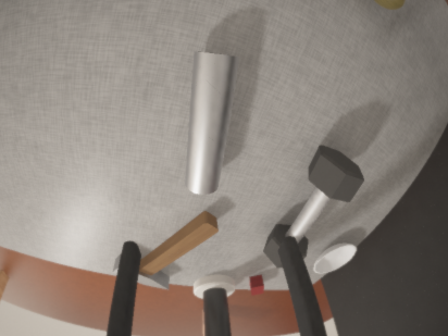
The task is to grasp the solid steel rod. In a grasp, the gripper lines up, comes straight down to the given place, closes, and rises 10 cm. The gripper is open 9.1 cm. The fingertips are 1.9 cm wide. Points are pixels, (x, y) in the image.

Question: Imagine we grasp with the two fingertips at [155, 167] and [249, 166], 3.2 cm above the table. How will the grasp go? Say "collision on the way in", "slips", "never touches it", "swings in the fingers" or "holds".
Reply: slips
